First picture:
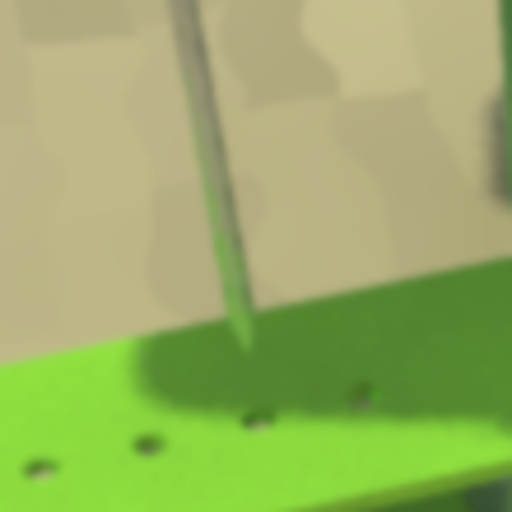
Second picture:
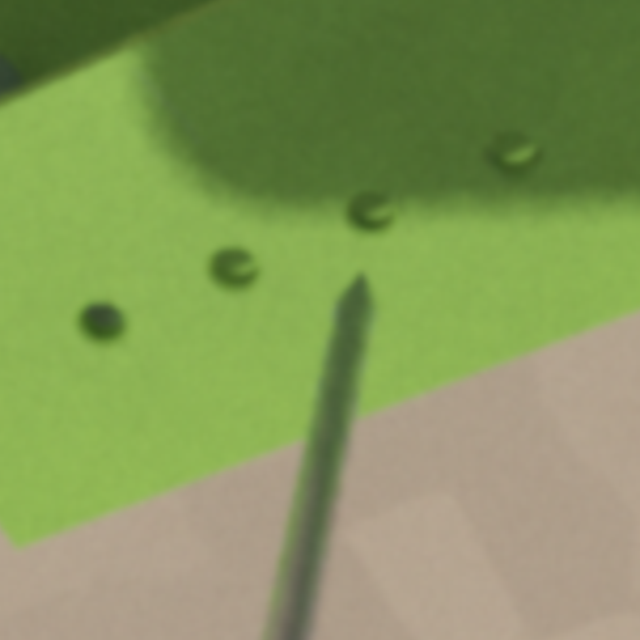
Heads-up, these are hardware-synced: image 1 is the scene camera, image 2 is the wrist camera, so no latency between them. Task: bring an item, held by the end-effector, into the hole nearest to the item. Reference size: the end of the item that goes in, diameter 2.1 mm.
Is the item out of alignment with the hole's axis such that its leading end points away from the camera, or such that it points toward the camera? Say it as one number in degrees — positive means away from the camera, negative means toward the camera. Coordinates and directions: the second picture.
0
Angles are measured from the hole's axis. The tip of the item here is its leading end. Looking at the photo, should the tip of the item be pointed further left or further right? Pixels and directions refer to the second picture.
It should be pointed further left.
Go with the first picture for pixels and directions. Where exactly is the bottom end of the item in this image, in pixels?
[249, 354]
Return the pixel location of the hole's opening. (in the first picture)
[258, 418]
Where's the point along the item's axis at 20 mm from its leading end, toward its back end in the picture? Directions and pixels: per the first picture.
[208, 141]
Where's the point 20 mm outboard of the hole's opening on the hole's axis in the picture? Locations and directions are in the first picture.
[228, 212]
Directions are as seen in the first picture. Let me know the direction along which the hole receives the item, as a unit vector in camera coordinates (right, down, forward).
[0.00, 0.77, 0.64]
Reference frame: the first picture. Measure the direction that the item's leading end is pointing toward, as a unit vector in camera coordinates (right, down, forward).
[0.03, 0.77, 0.64]
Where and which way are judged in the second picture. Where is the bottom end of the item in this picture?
[362, 274]
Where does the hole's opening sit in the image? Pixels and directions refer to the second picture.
[370, 213]
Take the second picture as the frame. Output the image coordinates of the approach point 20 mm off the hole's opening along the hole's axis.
[341, 429]
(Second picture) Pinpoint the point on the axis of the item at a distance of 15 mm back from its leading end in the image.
[327, 446]
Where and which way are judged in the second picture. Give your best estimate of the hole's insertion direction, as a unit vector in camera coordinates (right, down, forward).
[0.02, -0.56, 0.83]
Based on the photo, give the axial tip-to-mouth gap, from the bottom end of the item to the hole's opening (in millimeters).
6
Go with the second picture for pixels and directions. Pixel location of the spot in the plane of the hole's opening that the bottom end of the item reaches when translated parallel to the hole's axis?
[370, 213]
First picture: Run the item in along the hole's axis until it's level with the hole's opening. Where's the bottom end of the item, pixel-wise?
[258, 418]
